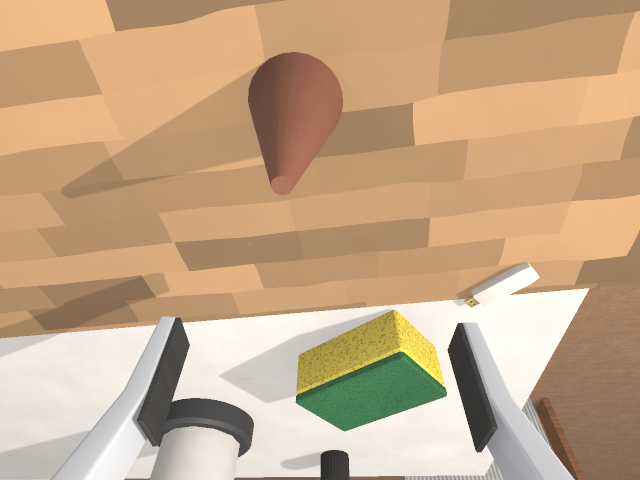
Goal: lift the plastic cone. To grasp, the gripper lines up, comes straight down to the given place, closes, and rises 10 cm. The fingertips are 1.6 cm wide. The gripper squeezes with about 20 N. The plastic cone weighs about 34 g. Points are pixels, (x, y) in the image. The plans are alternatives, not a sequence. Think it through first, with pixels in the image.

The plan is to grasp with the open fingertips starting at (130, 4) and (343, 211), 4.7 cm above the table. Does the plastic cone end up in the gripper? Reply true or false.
Way in: clear.
The fingers overlap it by 2.2 cm from their tips.
Width at the pads: 1.7 cm
Once gripped, the pads press on it about 15° from head-on.
Weight: about 34 g
Center of mass: (292, 121), 0.1 cm horizontally from the middle of where it's gripped
The pads can hold that.
Answer: true

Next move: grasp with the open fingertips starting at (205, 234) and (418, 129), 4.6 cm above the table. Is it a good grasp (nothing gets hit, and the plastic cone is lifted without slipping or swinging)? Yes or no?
Way in: clear.
The fingers overlap it by 0.8 cm from their tips.
They only catch its edge, so the first finger pushes it aside.
Answer: No

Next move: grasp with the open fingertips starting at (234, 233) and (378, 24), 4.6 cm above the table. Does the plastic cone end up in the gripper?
Way in: clear.
The fingers overlap it by 2.3 cm from their tips.
Width at the pads: 1.7 cm
Once gripped, the pads press on it about 15° from head-on.
Weight: about 34 g
Center of mass: (292, 121), 0.1 cm horizontally from the middle of where it's gripped
The pads can hold that.
Answer: Yes.
